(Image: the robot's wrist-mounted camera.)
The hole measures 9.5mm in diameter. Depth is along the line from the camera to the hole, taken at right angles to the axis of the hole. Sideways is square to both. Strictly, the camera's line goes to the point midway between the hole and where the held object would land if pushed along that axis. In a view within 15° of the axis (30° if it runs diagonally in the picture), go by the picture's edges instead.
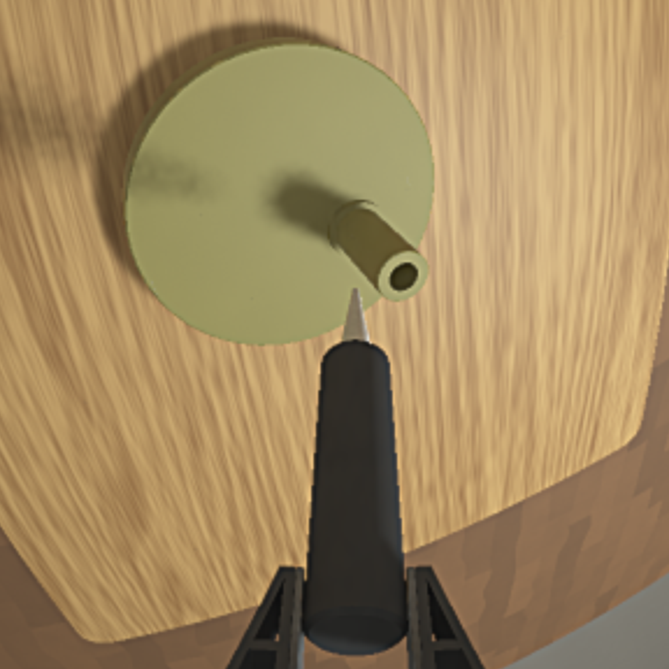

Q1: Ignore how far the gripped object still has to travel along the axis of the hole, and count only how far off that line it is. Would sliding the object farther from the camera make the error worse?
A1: No
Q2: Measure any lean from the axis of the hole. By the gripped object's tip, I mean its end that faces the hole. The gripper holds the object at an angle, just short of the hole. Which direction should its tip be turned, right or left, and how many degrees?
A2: Left, 18 degrees
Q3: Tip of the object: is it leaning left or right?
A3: Right.
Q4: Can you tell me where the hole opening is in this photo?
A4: (403, 277)
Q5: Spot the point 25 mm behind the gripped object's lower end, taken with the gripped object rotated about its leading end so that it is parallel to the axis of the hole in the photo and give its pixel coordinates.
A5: (394, 337)
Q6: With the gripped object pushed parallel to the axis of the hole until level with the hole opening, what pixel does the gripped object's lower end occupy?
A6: (345, 277)
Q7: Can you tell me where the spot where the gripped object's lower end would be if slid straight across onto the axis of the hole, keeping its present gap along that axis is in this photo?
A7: (415, 288)
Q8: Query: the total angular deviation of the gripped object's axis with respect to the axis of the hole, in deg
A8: 22
